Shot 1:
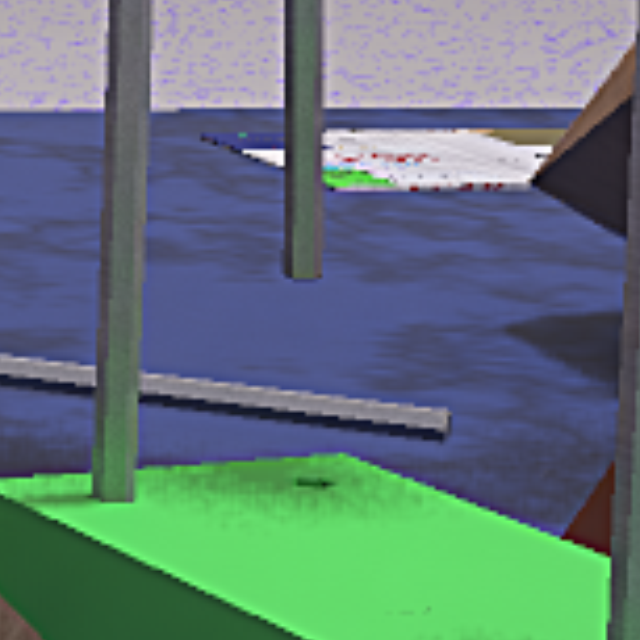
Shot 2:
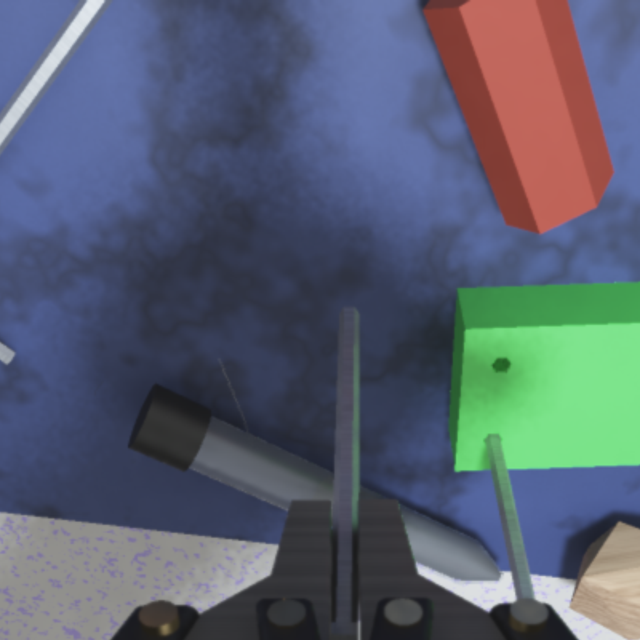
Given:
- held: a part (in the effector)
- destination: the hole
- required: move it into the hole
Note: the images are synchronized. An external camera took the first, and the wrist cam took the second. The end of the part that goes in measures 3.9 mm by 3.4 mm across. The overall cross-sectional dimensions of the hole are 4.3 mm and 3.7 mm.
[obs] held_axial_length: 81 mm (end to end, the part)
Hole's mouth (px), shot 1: (311, 481)
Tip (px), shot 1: (303, 277)
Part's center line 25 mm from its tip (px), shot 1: (304, 38)
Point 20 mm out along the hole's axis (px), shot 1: (319, 272)
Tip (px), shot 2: (349, 313)
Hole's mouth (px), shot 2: (501, 365)
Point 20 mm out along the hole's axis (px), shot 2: (514, 419)
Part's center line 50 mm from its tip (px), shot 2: (346, 486)
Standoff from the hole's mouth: 12.0 mm
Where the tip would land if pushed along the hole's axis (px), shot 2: (348, 283)
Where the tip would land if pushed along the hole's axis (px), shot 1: (298, 391)
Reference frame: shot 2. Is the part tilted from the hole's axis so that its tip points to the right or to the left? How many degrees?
Right, 2°
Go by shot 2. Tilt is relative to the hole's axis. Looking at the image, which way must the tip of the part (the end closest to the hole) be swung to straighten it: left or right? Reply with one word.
left
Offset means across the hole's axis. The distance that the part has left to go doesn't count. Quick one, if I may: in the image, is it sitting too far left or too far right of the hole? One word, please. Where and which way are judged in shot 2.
left
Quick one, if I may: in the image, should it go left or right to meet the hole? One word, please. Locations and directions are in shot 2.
right
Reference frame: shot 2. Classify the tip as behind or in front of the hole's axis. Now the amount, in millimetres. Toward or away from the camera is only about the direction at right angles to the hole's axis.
In front, 26.2 mm
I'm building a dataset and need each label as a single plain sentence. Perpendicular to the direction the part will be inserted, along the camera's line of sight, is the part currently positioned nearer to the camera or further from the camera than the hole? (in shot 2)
It is positioned nearer to the camera.
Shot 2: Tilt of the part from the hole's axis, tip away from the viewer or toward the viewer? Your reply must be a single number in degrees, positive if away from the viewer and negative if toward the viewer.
-1
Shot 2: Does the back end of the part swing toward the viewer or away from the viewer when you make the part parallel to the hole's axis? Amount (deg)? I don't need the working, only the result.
Toward, 1°
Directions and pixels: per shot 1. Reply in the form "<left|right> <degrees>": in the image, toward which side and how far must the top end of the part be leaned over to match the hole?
right 2
